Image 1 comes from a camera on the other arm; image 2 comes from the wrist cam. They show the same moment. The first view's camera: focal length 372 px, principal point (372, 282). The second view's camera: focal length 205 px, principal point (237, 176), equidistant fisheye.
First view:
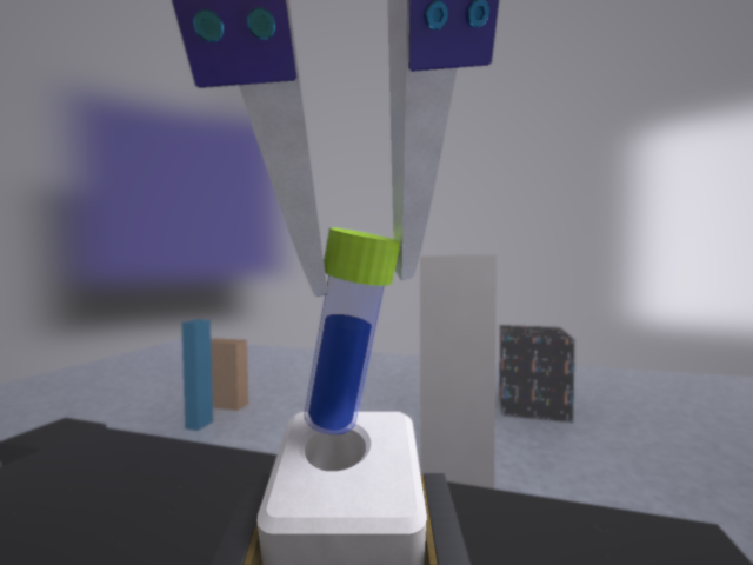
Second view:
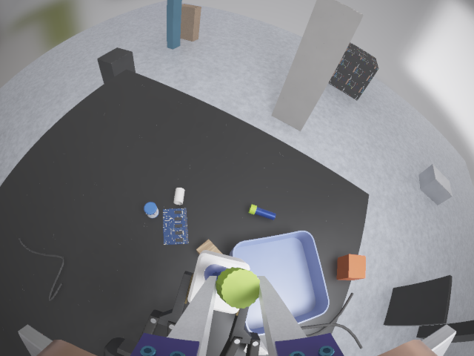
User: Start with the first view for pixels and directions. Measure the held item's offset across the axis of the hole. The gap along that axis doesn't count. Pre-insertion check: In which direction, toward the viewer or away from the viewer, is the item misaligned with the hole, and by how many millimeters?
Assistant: Away from the viewer, 4.1 mm

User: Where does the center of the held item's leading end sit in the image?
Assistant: (329, 420)

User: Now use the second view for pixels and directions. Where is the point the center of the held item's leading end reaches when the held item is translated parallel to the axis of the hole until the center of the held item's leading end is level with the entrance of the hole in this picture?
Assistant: (214, 273)

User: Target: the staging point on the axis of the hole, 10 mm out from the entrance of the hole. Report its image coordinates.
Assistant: (215, 282)

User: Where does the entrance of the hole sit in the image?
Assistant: (215, 278)

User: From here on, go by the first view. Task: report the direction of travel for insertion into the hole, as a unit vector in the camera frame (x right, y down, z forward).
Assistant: [0.00, 0.95, 0.30]

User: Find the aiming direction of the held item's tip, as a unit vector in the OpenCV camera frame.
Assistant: [-0.19, 0.96, 0.18]

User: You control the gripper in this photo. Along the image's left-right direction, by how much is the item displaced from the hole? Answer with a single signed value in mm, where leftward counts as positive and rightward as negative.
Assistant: +1.3 mm

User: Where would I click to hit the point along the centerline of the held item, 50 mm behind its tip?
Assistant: (362, 248)

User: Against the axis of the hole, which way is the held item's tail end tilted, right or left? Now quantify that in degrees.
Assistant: Right, 12°

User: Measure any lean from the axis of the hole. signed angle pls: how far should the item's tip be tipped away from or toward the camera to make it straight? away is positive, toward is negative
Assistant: +5°

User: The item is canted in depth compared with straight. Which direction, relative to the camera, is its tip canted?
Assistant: Toward the camera

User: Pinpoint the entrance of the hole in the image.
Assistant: (335, 443)

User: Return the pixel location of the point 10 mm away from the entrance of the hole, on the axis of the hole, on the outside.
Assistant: (334, 413)

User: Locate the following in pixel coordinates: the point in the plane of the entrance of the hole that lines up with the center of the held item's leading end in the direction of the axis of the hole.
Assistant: (330, 434)

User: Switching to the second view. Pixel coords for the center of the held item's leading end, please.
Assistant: (214, 274)

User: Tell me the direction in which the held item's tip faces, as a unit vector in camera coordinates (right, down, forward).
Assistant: [-0.33, 0.32, 0.89]

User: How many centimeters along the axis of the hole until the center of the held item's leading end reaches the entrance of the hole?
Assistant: 0.46 cm

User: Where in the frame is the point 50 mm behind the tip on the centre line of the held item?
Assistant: (239, 287)
